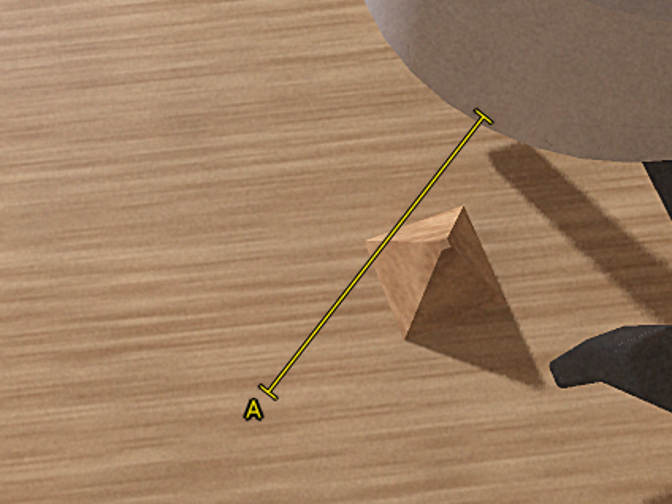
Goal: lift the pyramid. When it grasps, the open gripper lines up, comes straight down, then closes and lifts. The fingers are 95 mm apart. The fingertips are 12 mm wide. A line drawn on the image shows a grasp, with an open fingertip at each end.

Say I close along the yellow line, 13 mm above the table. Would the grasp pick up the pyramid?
No.
